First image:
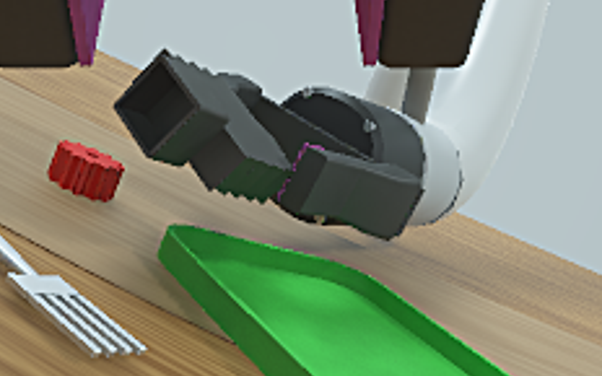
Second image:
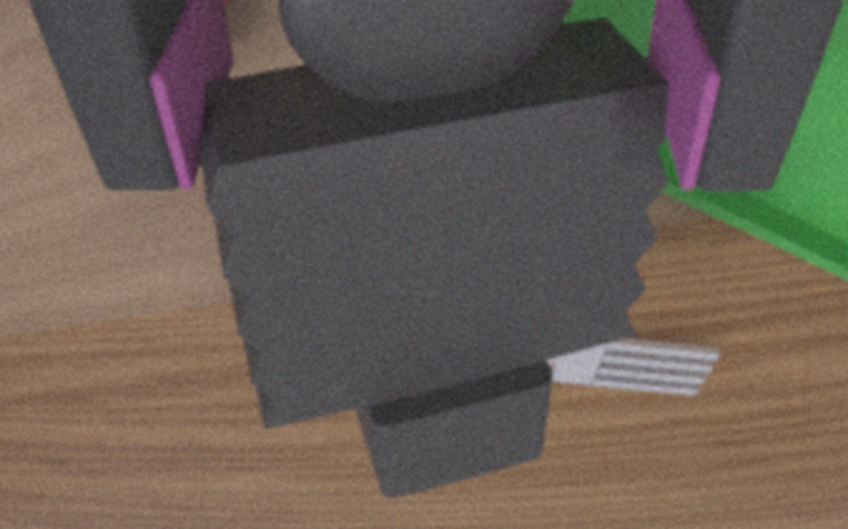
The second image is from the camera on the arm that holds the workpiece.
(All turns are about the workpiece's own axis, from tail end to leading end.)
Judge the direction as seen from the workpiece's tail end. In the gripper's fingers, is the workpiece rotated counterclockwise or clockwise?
Counterclockwise
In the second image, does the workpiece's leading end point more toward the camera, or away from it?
Away
